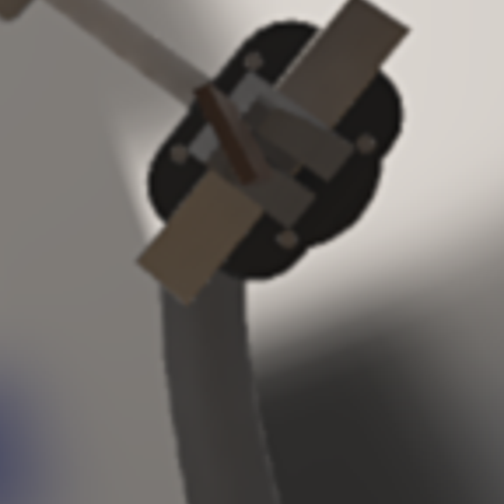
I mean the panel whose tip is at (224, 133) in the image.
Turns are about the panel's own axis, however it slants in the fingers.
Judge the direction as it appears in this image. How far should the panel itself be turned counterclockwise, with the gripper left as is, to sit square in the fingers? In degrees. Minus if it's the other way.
25

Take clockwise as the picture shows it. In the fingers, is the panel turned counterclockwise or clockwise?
Clockwise

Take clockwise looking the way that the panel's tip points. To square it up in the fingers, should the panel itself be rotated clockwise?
Yes

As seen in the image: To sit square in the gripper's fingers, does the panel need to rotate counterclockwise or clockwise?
Counterclockwise
